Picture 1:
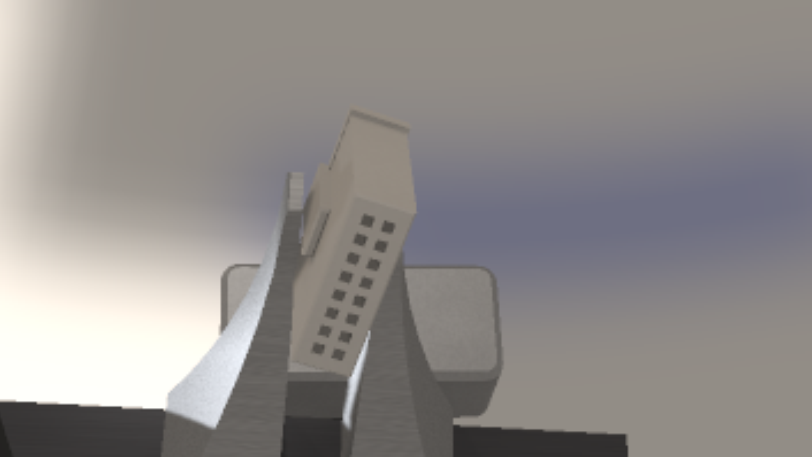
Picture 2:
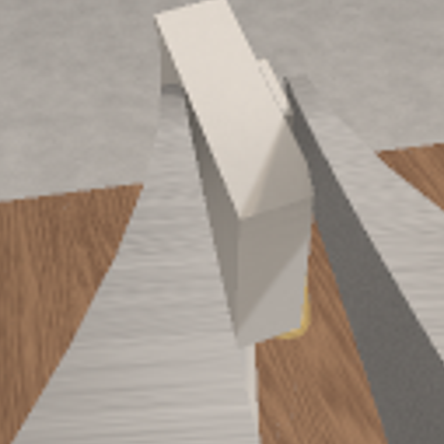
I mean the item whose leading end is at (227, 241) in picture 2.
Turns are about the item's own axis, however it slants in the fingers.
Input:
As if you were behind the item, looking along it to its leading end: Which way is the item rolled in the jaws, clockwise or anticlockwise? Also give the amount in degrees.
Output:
Anticlockwise, 14°
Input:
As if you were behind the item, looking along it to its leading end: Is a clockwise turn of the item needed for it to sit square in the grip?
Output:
Yes
